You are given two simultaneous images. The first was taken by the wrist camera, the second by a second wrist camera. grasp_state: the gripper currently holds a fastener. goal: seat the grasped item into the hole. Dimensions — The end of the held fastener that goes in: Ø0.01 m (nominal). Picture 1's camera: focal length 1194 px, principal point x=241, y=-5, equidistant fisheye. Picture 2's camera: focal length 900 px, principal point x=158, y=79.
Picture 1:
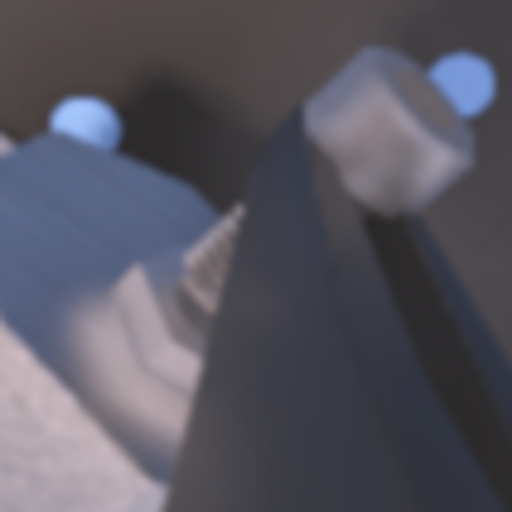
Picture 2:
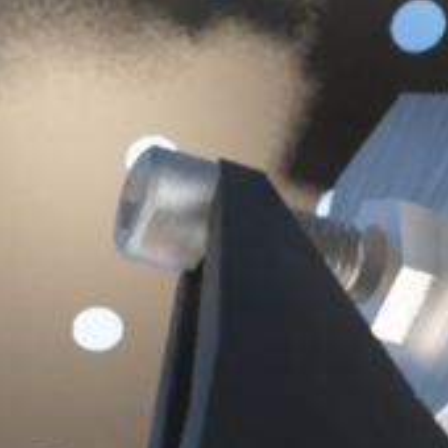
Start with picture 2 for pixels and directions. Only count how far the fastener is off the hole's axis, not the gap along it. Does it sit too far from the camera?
Yes.
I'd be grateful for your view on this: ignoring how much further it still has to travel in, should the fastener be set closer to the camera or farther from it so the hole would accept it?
closer
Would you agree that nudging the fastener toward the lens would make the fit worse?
No
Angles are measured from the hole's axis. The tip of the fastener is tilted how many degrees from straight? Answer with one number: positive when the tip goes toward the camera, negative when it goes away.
-3.9°
